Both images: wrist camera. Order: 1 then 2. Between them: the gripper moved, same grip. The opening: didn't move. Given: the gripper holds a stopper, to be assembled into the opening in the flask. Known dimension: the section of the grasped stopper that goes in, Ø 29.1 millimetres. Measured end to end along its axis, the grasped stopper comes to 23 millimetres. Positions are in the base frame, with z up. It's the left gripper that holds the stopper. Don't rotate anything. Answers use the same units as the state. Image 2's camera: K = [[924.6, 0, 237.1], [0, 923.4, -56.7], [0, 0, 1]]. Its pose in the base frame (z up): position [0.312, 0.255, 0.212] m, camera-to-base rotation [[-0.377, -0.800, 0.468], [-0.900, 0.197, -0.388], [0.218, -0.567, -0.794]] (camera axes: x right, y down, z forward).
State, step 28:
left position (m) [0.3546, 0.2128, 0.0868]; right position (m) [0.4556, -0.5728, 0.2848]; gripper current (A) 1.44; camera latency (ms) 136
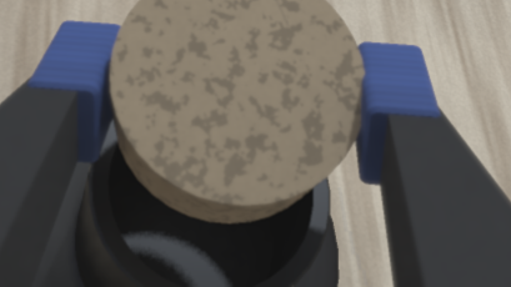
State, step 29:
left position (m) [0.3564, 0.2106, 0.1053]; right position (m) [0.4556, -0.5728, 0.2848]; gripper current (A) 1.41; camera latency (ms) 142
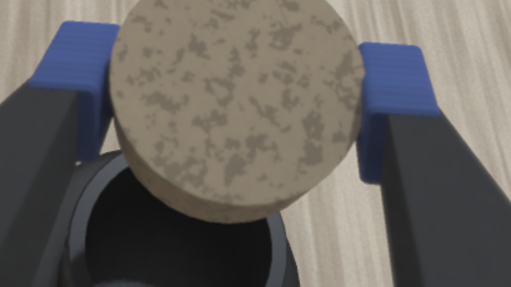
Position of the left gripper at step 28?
[0.3546, 0.2128, 0.0868]
